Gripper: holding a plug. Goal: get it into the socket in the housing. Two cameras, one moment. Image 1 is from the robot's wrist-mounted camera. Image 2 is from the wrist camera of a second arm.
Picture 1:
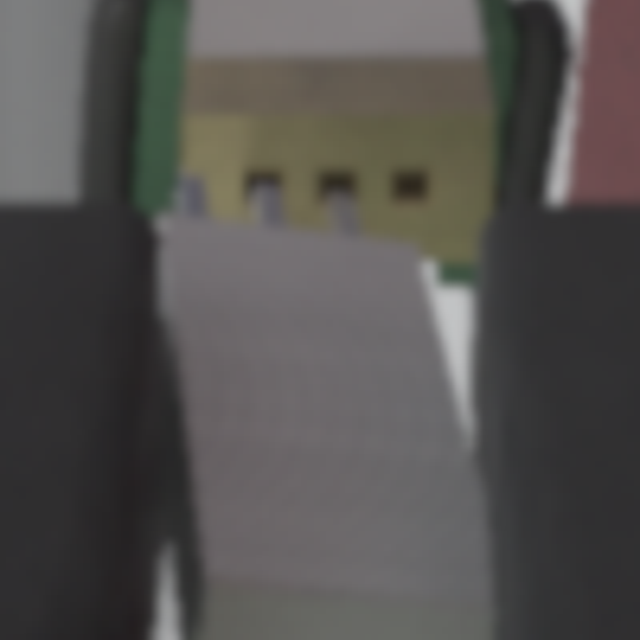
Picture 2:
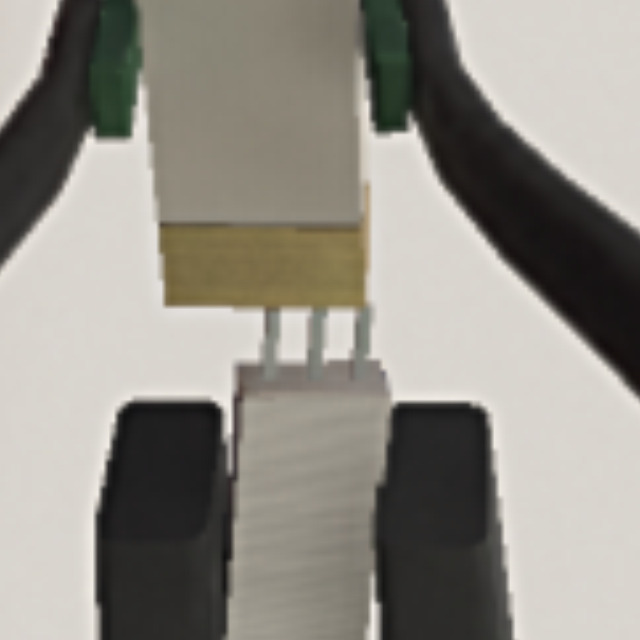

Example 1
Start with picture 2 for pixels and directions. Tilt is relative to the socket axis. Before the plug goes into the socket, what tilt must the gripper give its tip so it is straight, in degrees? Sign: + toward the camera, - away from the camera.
+6°
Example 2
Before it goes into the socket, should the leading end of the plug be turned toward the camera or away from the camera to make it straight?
toward
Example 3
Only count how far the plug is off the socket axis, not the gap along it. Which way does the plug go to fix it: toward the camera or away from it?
Toward the camera, 1 mm.
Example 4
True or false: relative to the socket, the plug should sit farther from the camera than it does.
False
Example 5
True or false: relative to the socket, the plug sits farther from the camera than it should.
True
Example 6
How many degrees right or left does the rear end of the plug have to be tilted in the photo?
7° right.
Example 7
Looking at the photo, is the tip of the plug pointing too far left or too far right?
It's pointing too far right.
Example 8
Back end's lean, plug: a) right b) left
b
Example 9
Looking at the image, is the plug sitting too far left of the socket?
No
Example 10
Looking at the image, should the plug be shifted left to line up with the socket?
Yes
